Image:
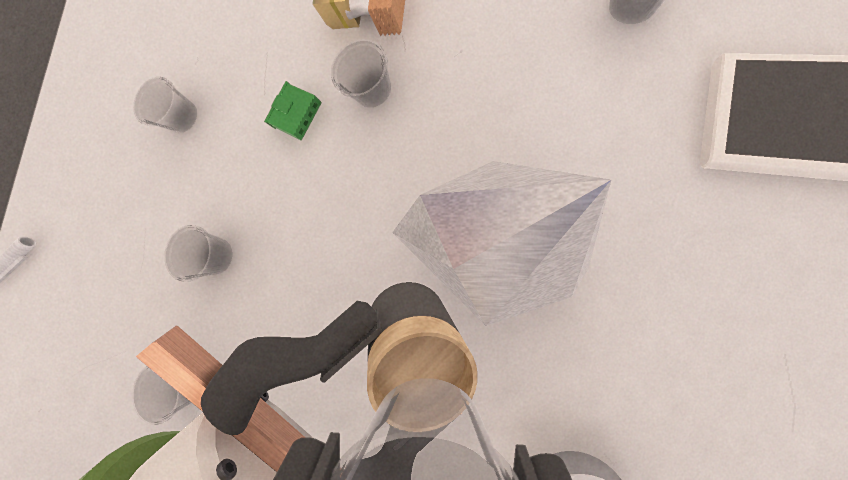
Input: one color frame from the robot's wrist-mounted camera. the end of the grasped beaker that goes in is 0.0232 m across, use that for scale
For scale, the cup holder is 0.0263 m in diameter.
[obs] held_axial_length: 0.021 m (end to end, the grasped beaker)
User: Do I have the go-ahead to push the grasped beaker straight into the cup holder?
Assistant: No. Tilt the grasped beaker's tail end 10.9° to the right and 2.6° further from the camera, pivoting on its leading end. Shift the grasped beaker 1.4 mm to the right and 1.3 mm nearer to the camera. Then slide it straight in.
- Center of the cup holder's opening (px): [423, 383]
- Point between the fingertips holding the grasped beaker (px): [425, 474]
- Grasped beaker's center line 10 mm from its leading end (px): [426, 463]
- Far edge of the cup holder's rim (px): [434, 426]
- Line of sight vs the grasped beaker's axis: 39.1°
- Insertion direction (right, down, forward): [-0.14, -0.18, 0.97]
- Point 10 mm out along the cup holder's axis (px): [430, 409]
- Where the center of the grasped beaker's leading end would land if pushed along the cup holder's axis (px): [419, 389]
